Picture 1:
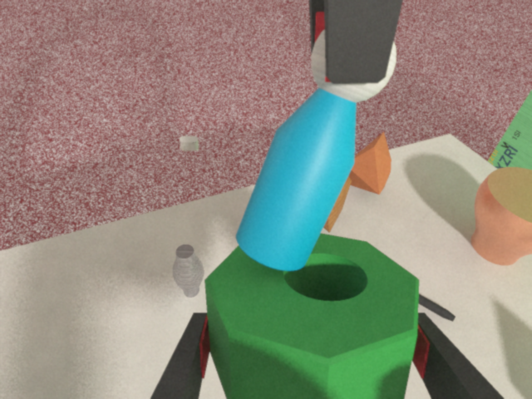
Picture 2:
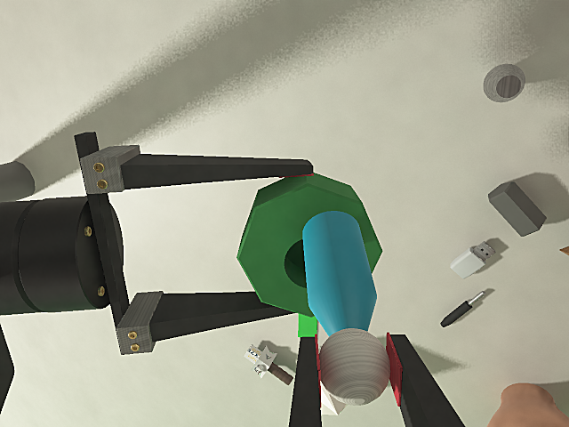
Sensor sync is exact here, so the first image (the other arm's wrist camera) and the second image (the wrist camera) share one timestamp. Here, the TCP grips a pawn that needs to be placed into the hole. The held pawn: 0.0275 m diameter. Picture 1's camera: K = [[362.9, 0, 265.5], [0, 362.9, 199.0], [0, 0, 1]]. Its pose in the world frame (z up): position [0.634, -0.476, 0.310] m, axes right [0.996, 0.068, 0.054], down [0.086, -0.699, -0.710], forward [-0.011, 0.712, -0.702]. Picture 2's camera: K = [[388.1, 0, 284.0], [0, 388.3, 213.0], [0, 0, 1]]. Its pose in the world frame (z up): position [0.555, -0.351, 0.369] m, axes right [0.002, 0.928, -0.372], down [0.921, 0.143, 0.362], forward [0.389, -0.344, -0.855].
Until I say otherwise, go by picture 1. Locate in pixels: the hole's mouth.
(324, 274)

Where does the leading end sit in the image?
(270, 247)

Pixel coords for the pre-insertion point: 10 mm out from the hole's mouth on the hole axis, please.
(326, 249)

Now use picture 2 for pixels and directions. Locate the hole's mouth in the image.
(312, 263)

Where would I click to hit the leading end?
(331, 232)

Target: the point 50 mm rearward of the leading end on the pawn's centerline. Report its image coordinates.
(345, 320)

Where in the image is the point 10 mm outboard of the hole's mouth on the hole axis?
(314, 272)

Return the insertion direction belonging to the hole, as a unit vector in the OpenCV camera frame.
[-0.01, -0.32, 0.95]

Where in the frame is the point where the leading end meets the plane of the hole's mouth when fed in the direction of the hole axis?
(329, 228)

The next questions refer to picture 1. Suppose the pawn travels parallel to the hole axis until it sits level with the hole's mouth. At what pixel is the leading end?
(270, 261)

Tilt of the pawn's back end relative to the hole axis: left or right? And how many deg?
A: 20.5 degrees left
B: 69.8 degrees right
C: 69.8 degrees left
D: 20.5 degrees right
D

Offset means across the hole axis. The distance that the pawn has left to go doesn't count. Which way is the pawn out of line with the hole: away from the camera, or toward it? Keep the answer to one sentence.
It is out of line away from the camera.

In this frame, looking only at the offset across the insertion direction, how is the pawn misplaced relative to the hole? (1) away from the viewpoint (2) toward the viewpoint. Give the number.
1

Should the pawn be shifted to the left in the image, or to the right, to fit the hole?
It should be shifted to the right.

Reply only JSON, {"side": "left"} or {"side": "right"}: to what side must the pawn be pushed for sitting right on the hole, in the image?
{"side": "right"}
